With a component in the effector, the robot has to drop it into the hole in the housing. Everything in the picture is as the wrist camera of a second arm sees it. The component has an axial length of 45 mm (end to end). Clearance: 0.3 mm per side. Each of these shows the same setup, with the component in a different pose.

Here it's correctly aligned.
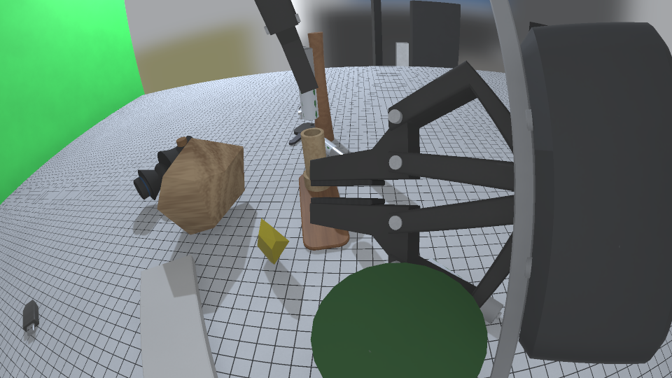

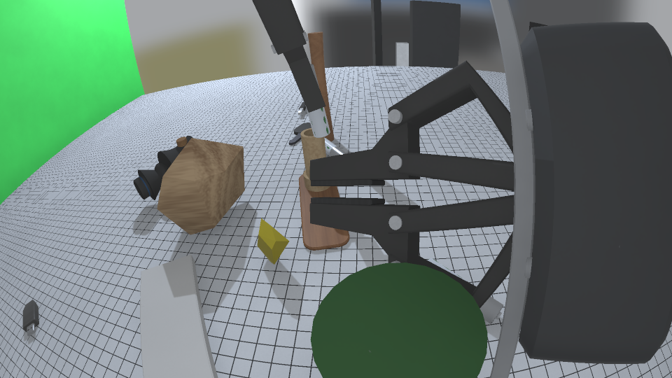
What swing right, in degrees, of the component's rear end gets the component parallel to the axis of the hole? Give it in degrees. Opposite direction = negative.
8
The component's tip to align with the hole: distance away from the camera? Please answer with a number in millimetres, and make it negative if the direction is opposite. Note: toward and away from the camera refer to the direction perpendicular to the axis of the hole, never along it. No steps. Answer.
7.6
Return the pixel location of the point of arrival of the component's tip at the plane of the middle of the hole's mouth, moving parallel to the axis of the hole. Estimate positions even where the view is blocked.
(322, 136)

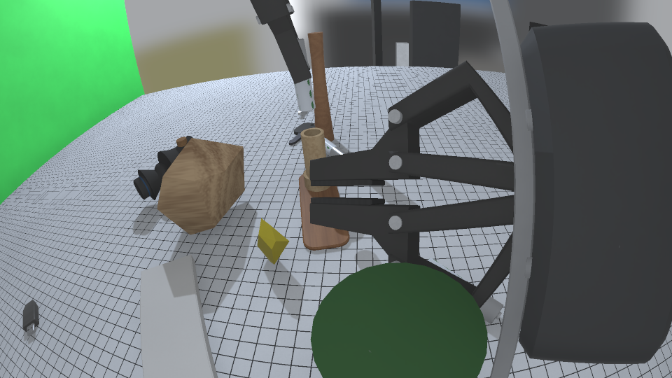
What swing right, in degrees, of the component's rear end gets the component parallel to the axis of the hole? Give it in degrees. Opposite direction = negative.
4
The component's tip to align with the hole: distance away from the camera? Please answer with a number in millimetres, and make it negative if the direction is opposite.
-0.6
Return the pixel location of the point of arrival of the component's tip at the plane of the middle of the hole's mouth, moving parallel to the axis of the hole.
(310, 132)

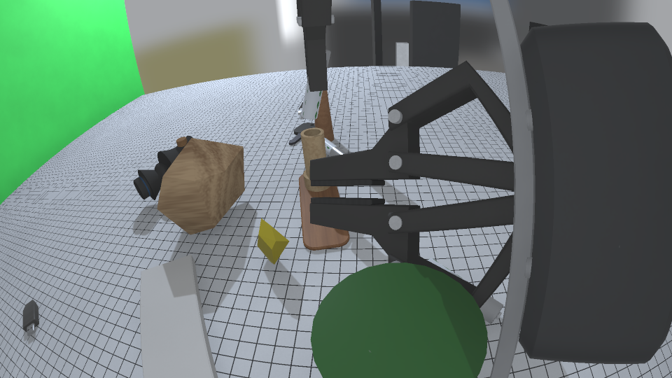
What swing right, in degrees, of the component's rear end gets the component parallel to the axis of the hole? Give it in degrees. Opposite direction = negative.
-16
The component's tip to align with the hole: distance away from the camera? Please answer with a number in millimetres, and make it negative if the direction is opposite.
-2.2
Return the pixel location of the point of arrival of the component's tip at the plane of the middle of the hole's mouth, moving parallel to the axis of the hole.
(310, 131)
